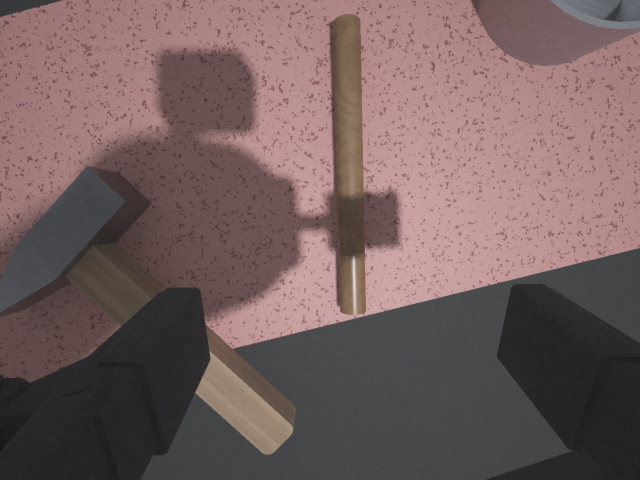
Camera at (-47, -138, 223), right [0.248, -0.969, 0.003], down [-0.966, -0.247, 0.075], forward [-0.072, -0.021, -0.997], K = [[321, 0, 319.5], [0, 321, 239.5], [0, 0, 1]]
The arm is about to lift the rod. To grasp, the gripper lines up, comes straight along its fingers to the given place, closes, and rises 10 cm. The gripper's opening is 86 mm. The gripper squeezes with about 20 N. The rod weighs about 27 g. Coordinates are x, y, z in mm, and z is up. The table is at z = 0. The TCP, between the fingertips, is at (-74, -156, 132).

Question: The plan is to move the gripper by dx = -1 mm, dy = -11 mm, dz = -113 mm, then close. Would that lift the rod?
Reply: No.

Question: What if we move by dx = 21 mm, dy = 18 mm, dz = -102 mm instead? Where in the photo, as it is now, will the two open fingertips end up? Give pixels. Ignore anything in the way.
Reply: (244, 228) and (388, 226)

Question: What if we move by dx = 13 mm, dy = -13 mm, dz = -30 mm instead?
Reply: (273, 274) and (499, 272)

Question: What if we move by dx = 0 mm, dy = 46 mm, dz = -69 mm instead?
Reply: (164, 256) and (336, 255)

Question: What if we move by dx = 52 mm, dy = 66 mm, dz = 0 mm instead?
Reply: (11, 86) and (325, 83)

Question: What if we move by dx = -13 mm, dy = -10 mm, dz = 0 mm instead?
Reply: (228, 376) and (520, 372)

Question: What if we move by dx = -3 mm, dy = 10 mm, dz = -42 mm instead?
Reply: (216, 292) and (420, 290)

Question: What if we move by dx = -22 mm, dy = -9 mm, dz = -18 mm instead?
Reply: (236, 373) and (480, 370)

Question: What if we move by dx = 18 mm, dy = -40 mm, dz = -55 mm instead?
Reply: (343, 268) and (529, 266)
